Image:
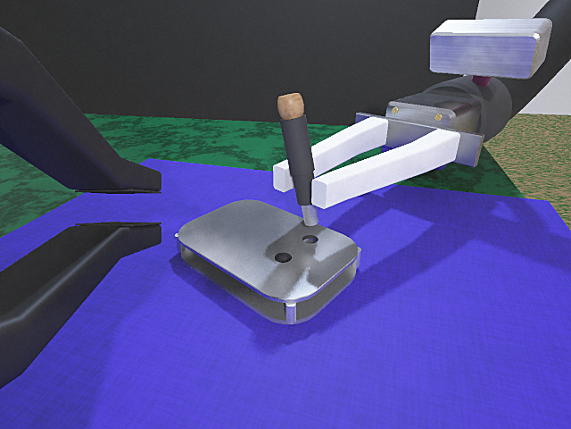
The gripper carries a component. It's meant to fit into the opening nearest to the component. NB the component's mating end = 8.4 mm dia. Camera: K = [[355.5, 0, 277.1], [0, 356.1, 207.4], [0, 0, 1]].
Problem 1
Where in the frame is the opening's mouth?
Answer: [310, 239]
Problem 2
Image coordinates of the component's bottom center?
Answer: [311, 223]
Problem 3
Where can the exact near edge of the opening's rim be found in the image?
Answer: [310, 243]
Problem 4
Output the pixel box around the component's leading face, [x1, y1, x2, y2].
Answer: [305, 220, 318, 226]
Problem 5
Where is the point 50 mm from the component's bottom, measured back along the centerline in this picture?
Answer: [296, 139]
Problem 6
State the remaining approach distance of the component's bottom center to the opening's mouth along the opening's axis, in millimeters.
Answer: 10.1 mm
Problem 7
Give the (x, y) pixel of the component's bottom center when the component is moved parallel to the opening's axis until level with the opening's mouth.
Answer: [311, 237]
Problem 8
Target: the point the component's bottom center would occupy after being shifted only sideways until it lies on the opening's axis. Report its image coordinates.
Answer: [310, 224]
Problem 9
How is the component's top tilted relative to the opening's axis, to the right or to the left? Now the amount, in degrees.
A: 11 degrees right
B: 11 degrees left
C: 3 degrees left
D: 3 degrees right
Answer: B
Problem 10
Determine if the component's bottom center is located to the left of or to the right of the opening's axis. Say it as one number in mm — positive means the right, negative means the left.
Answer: 0.6
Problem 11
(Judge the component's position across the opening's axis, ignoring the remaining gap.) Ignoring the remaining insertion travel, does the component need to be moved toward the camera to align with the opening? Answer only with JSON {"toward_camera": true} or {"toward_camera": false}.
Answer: {"toward_camera": true}
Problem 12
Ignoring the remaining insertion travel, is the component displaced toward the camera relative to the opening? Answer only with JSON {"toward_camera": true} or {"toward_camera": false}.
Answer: {"toward_camera": false}
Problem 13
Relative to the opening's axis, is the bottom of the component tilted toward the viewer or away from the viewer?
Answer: toward
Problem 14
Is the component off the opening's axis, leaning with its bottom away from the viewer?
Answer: no
